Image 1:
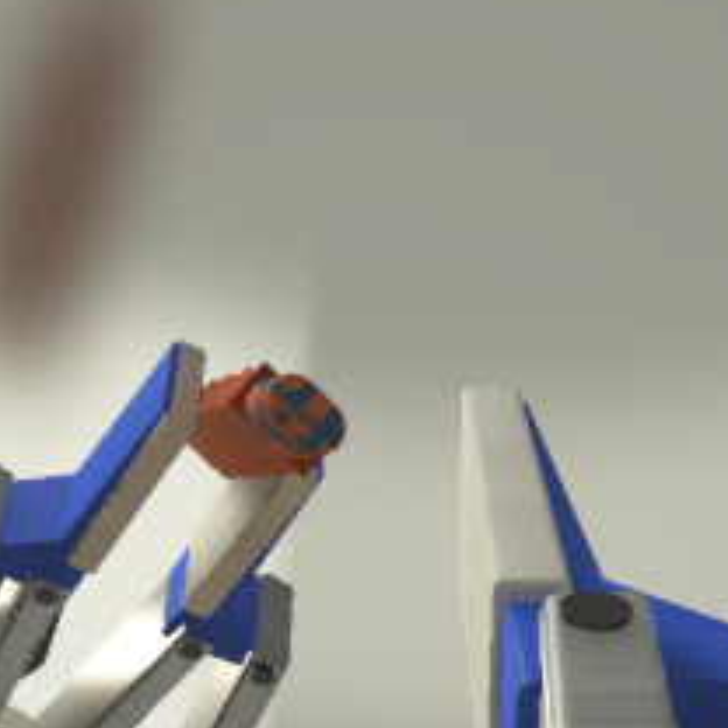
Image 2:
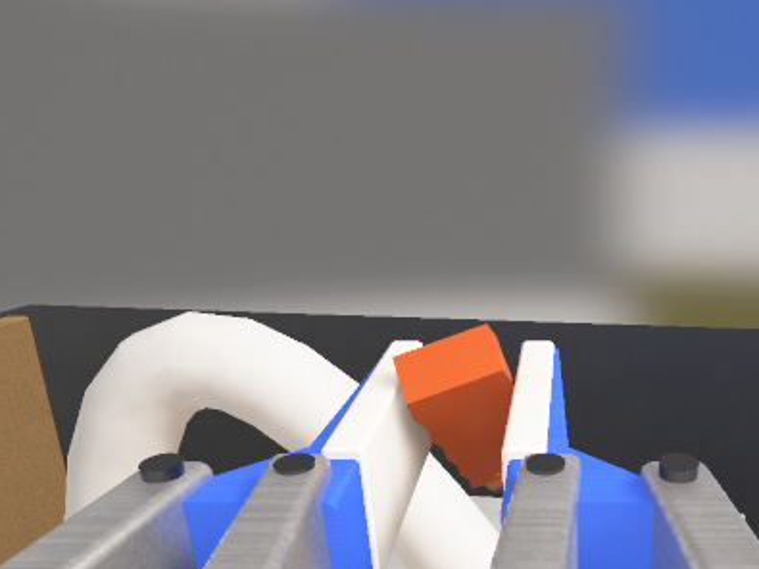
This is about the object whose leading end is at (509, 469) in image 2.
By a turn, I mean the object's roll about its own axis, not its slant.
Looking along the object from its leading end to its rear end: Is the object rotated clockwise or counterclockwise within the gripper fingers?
Clockwise
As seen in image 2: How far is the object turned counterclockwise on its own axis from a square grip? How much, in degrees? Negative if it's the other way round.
20
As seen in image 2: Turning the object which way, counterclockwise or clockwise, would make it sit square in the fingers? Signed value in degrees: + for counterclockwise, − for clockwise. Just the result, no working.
-20
